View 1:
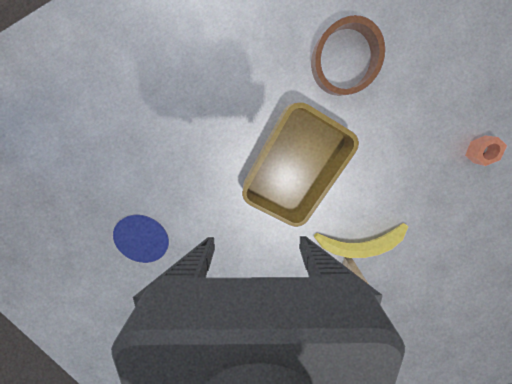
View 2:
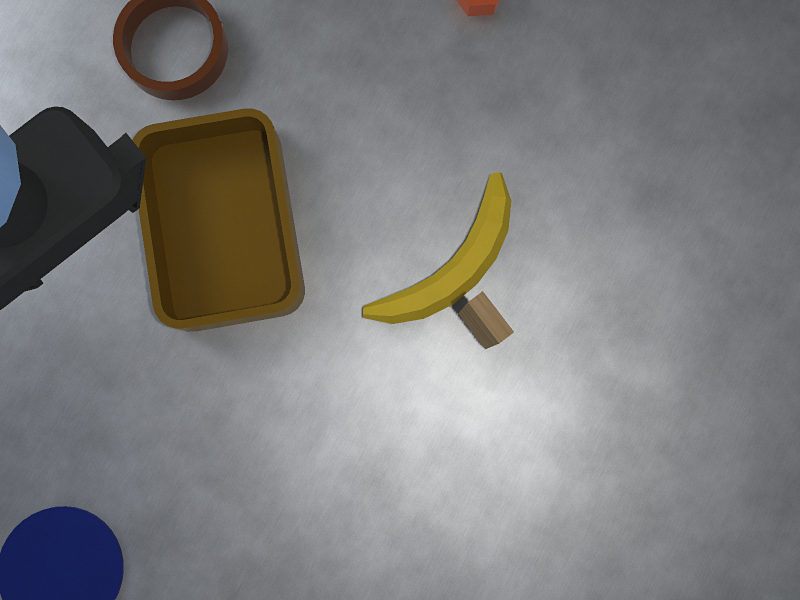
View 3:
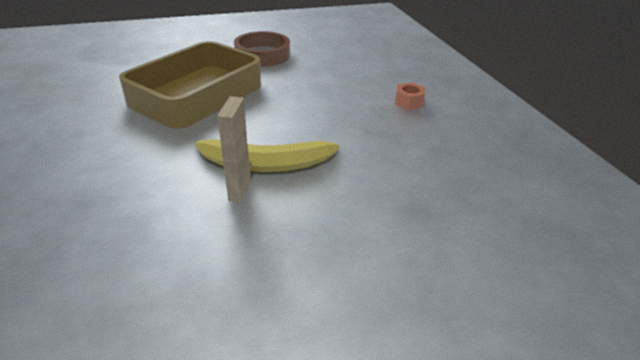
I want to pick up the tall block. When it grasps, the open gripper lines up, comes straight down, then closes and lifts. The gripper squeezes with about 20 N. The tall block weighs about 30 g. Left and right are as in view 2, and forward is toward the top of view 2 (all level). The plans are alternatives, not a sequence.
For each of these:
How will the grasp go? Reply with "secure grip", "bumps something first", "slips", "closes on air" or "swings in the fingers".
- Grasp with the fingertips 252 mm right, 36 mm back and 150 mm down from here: secure grip
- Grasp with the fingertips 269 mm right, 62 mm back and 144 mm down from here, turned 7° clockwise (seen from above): closes on air
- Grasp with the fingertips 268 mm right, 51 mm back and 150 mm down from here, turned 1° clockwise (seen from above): secure grip
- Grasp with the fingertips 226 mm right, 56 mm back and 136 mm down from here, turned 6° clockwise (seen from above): bumps something first
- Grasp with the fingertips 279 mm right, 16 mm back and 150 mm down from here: bumps something first
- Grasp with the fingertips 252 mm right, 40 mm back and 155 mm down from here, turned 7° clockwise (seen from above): secure grip
